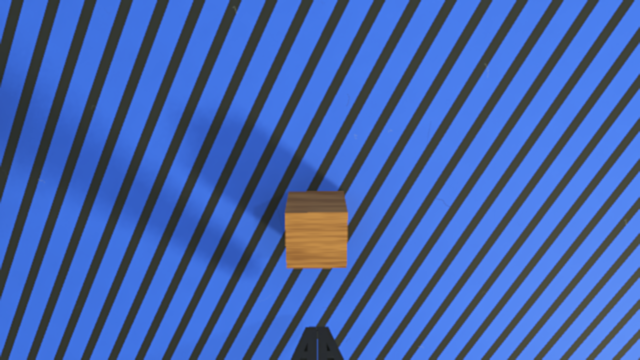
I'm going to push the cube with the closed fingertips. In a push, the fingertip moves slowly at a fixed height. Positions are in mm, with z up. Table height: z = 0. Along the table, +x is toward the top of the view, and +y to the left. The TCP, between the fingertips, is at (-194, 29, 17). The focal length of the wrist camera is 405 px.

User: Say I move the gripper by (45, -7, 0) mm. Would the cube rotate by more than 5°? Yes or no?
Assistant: Yes
